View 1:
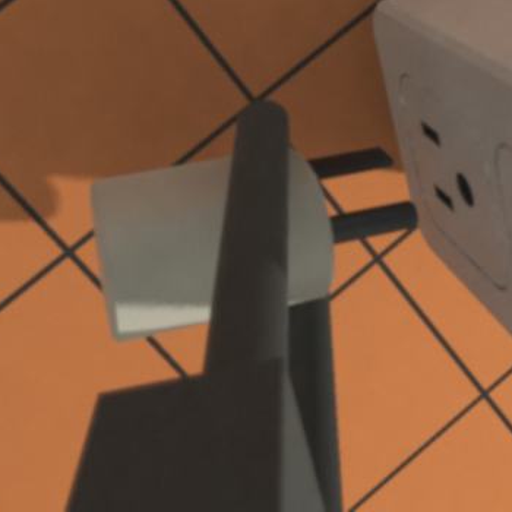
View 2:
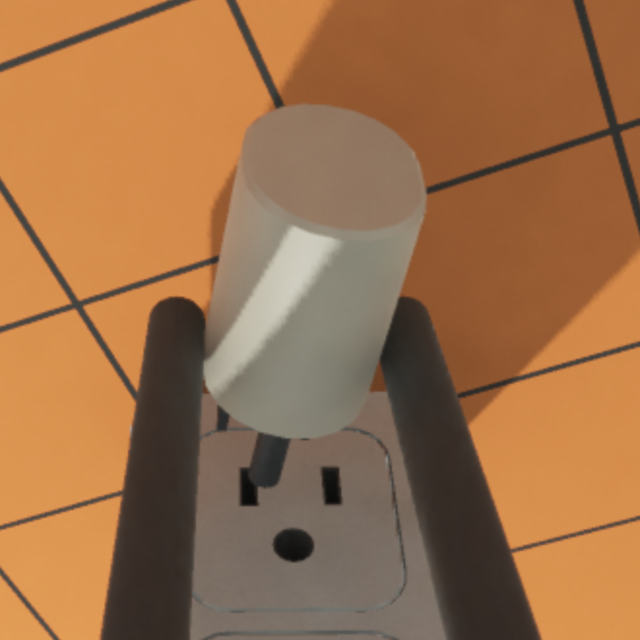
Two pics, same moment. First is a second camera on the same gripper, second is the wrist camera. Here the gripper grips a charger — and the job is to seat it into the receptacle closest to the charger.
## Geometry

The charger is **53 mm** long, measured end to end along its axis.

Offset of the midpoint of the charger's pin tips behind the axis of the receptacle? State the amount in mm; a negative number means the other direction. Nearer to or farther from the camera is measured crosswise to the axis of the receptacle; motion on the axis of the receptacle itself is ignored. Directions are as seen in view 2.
5.7
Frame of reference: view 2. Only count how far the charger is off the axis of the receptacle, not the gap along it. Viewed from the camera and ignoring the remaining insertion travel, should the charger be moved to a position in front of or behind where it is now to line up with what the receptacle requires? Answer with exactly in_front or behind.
in_front
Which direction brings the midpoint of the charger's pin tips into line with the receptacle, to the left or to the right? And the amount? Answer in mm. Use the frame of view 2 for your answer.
4.6 mm right
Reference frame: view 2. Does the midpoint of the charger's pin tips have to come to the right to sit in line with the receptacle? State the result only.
yes
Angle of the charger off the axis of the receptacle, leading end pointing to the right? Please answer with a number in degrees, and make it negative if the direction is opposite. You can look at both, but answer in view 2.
-9
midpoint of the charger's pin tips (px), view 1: x=400, y=199
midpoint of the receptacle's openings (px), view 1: x=449, y=176
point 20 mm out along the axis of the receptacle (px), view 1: x=342, y=215
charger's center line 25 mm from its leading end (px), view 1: x=264, y=227
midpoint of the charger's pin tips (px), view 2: x=262, y=447
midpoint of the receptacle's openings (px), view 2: x=291, y=512
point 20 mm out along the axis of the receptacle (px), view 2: x=295, y=418
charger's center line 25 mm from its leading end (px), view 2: x=293, y=325
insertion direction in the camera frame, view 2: [0.00, 0.82, 0.57]
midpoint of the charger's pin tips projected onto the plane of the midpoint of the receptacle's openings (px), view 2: x=262, y=481
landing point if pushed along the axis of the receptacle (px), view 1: x=439, y=185
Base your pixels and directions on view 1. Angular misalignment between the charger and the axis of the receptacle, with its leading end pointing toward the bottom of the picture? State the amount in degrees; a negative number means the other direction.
8
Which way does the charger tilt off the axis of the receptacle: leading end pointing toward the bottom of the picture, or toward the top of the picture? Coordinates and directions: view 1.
down
